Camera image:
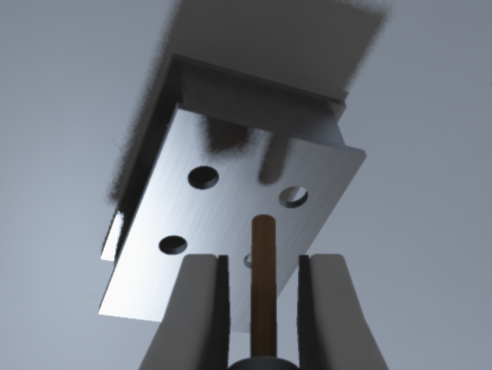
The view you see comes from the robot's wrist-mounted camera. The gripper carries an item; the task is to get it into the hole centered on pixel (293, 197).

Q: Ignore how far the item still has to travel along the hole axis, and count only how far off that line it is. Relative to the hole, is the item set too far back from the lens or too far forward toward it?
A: Too far forward toward the lens, 1.7 mm.
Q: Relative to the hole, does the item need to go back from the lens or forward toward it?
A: Back from the lens, 1.7 mm.
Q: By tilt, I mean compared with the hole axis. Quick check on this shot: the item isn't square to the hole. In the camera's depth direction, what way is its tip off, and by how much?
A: Toward the camera, 8°
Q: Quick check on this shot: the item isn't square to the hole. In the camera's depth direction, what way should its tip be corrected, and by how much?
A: Away from the camera, 8°
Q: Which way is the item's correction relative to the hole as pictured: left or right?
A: Right
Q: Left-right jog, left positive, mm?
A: -8.6 mm
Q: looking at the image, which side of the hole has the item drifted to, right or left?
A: left
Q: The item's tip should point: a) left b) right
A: a
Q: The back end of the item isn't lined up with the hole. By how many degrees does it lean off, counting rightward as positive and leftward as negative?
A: -10°
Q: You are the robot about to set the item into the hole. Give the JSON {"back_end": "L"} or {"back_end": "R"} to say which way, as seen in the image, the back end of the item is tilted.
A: {"back_end": "L"}
